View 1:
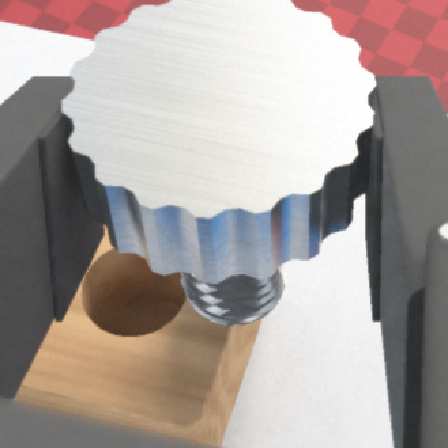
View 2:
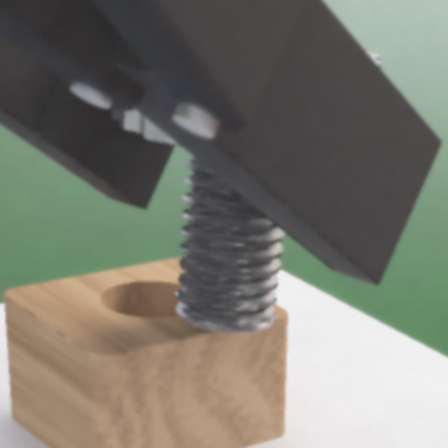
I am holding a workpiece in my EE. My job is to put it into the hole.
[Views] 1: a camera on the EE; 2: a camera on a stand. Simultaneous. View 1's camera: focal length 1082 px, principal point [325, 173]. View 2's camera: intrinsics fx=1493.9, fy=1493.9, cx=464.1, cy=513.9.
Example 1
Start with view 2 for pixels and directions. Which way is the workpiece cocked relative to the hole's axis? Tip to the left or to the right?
left
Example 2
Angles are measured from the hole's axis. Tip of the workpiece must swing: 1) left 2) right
2
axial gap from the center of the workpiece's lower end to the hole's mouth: 1 mm
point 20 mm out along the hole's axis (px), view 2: [150, 178]
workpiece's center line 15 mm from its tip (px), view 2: [233, 224]
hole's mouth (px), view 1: [134, 288]
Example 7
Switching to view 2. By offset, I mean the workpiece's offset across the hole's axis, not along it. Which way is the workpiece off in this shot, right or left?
It's off to the right.
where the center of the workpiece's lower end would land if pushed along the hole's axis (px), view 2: [224, 324]
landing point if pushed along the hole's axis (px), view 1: [235, 287]
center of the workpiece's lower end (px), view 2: [224, 317]
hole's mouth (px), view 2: [152, 298]
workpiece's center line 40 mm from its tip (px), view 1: [221, 107]
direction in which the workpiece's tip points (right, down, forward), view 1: [-0.02, 0.63, 0.77]
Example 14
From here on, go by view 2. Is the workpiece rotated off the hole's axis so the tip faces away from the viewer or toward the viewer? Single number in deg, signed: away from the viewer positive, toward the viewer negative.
-3
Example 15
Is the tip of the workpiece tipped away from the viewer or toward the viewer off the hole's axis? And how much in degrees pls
toward, 3°
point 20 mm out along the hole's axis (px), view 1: [113, 221]
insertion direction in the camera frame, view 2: [-0.08, 0.87, 0.48]
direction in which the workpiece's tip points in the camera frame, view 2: [-0.16, 0.90, 0.41]
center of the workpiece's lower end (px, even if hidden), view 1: [234, 284]
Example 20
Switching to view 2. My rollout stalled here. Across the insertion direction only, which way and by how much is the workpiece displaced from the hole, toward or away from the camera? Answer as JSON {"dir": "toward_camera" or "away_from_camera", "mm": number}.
{"dir": "toward_camera", "mm": 10}
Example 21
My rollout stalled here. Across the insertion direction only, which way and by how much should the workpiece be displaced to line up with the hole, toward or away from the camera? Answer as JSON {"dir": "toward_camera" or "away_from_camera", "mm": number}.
{"dir": "away_from_camera", "mm": 10}
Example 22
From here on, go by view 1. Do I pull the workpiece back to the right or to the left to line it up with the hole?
left
